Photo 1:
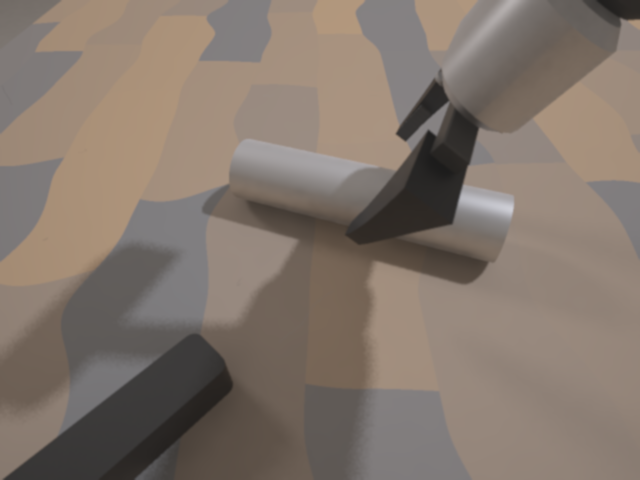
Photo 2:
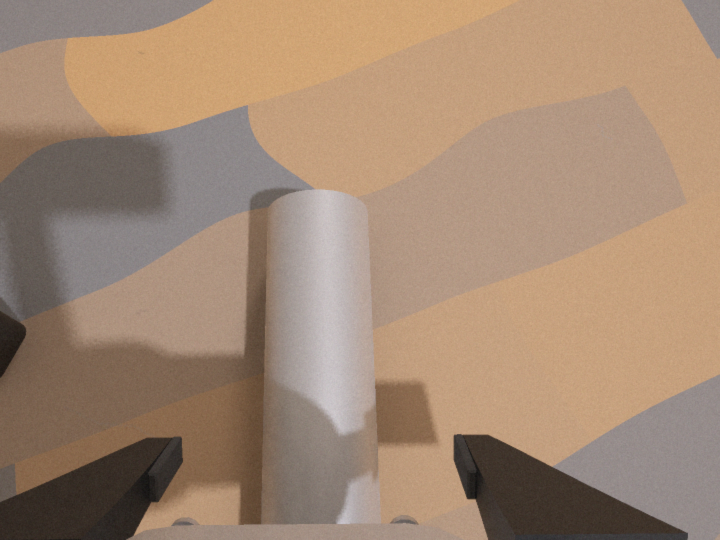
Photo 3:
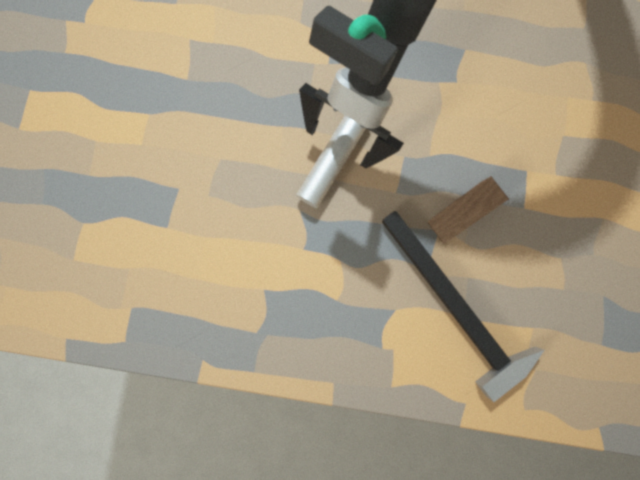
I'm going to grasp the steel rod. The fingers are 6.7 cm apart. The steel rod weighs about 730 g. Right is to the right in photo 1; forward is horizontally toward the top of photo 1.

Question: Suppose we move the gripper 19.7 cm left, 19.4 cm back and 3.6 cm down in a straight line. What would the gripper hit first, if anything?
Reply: The steel rod
